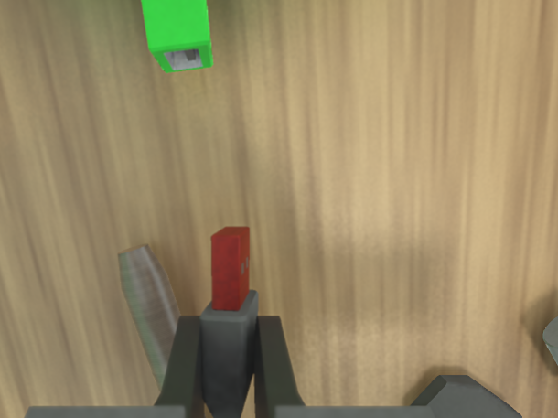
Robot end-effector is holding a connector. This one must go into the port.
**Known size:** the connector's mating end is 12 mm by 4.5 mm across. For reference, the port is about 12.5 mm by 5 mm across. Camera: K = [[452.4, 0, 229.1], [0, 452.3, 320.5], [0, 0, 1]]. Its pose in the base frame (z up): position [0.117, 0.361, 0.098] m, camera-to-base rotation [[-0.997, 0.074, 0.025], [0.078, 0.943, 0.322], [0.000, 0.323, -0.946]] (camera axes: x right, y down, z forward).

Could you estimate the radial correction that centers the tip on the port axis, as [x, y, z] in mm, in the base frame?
[4.4, 0.2, -5.8]

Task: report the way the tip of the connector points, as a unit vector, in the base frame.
[-0.08, -1.00, -0.01]

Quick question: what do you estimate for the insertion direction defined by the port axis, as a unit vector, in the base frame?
[0.04, -1.00, 0.00]

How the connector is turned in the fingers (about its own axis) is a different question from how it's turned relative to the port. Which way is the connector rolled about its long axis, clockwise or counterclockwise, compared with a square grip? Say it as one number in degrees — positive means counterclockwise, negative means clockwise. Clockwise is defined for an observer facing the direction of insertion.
10

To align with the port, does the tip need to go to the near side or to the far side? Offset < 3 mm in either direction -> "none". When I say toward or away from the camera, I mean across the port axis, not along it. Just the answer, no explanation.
far side

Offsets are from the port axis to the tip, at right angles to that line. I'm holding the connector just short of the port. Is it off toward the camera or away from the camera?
It's off toward the camera.

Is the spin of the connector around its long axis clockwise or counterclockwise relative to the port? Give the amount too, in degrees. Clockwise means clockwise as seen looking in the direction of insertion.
counterclockwise, 10 degrees

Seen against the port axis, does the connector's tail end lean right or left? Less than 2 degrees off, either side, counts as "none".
left

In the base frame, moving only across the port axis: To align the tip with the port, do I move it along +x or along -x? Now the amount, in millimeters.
+x, 4.4 mm

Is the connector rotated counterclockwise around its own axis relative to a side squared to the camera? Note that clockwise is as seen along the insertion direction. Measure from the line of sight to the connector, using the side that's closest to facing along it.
yes

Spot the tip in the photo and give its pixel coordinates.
[231, 230]

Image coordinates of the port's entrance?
[184, 60]

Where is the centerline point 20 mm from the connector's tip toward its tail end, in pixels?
[231, 344]

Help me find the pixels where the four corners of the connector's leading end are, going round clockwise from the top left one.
[210, 235], [224, 225], [250, 226], [239, 235]

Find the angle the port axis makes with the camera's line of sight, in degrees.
78 degrees

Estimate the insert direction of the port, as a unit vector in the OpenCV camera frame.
[-0.12, -0.94, -0.32]

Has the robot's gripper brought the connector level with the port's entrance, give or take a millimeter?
no

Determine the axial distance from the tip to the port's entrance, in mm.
26.4 mm

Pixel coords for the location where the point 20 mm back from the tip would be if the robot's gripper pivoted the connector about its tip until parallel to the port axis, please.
[244, 343]

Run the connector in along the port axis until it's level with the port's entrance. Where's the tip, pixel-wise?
[211, 47]

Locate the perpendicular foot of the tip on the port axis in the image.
[206, 228]

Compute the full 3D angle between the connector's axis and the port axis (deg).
7 degrees
